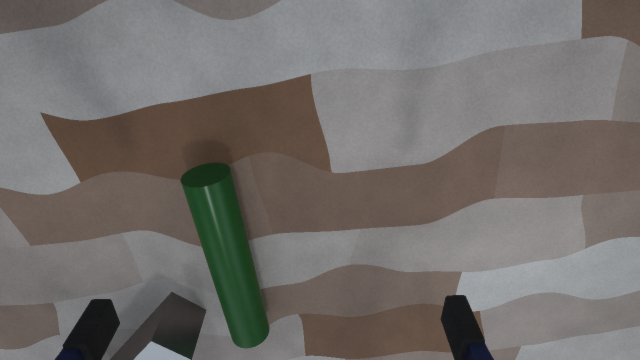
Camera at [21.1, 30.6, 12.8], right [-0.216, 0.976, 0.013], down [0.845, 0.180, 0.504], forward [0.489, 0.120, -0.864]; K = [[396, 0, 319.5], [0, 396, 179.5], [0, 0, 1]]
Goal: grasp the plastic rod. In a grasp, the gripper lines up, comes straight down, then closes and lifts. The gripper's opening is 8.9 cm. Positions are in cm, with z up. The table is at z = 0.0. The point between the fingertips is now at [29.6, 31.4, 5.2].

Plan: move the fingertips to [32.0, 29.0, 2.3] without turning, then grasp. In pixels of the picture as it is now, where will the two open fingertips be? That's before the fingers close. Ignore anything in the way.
[83, 285] and [332, 283]

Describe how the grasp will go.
The fingers miss it, and close on air.

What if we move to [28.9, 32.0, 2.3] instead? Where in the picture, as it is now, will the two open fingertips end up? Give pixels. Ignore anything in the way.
[173, 230] and [443, 227]

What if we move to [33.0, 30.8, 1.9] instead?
[139, 301] and [370, 299]
